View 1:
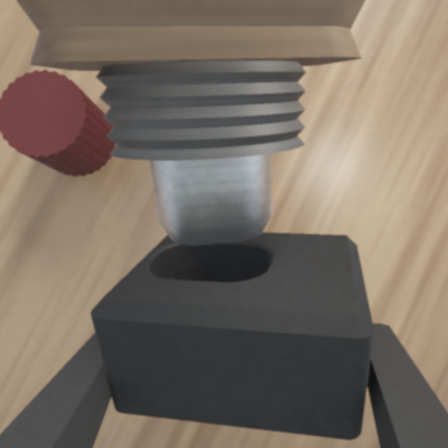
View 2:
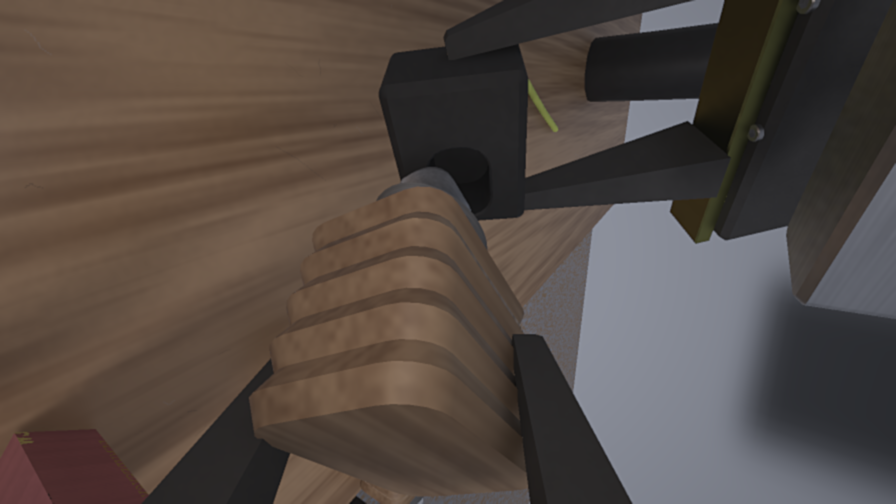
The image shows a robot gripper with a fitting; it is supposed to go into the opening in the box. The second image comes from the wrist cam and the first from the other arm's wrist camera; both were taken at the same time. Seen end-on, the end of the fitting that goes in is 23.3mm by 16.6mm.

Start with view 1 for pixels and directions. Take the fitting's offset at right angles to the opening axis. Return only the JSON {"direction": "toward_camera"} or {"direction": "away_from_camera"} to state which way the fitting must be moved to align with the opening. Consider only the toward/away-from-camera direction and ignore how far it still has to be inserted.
{"direction": "toward_camera"}
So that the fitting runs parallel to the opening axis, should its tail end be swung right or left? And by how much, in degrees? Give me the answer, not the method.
0°
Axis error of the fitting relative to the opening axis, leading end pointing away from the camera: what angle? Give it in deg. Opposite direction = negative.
0
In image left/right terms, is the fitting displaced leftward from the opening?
No
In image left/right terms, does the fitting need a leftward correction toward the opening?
Yes
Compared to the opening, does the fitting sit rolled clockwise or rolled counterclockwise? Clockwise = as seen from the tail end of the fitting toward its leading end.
counterclockwise
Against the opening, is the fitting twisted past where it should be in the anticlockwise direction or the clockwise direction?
anticlockwise
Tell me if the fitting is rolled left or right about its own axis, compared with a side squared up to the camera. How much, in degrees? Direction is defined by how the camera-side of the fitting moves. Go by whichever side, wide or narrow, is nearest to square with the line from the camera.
3° right
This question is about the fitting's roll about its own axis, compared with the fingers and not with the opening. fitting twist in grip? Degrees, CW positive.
-25°
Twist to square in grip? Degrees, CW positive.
+25°
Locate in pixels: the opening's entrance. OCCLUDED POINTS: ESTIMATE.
[211, 258]
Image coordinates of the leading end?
[217, 230]
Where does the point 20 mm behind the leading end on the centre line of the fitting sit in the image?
[209, 132]
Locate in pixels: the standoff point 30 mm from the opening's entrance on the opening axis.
[196, 95]
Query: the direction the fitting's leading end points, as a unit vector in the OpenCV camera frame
[0.03, 0.92, 0.40]
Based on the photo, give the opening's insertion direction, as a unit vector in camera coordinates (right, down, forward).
[0.03, 0.92, 0.40]
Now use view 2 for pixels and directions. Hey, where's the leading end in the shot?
[435, 195]
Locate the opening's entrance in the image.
[460, 185]
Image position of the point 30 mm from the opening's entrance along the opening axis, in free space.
[459, 265]
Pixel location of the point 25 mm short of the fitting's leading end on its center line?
[430, 261]
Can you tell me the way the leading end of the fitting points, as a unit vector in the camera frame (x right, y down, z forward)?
[0.03, -0.73, 0.68]
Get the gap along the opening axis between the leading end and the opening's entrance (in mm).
3.2
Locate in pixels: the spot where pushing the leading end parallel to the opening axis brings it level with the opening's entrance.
[436, 188]
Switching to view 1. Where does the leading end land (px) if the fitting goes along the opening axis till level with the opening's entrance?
[218, 244]
